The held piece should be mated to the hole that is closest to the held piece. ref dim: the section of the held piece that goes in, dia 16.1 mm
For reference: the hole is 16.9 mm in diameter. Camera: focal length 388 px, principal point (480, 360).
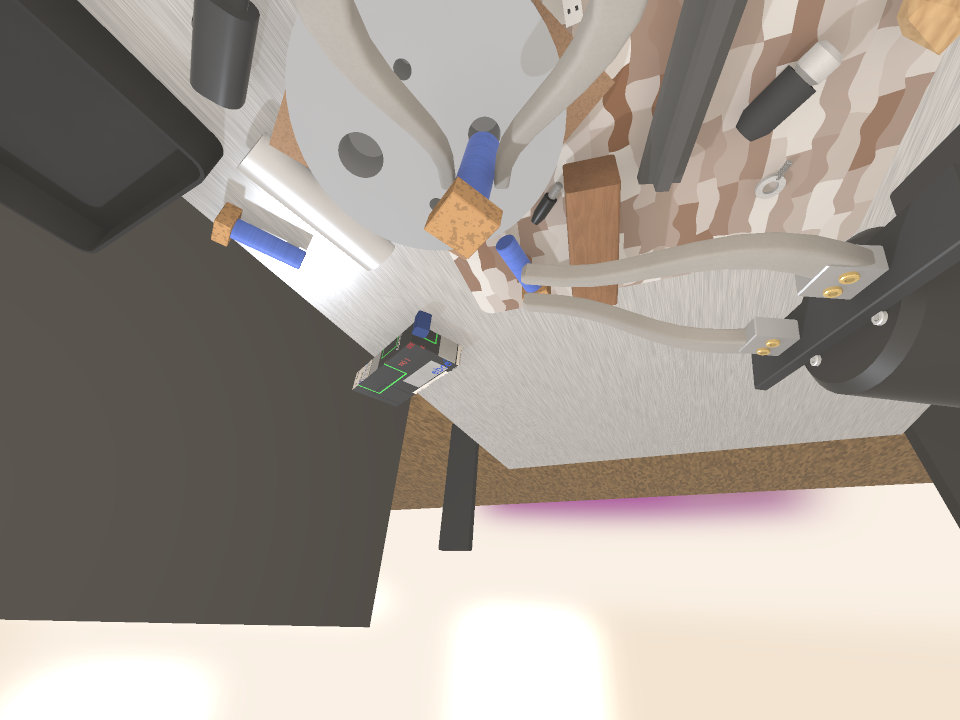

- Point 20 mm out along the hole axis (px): (485, 151)
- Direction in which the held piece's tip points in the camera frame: [0.15, -0.81, 0.56]
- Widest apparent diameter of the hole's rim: 35 px
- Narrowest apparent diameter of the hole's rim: 32 px
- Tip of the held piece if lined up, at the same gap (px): (485, 153)
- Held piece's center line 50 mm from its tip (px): (465, 211)
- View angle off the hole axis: 20°
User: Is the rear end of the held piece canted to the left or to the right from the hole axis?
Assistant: Left
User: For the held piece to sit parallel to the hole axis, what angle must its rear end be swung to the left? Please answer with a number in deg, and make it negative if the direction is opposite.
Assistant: -10
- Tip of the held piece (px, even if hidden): (483, 148)
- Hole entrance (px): (484, 134)
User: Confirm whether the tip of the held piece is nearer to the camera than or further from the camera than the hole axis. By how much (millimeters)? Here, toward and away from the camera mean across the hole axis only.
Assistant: Nearer, 2.5 mm
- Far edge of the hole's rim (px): (485, 151)
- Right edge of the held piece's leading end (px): (499, 148)
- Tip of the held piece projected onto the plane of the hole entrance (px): (483, 129)
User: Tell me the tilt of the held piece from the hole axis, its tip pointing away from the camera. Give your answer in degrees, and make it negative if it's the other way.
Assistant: -4
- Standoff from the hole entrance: 22.6 mm
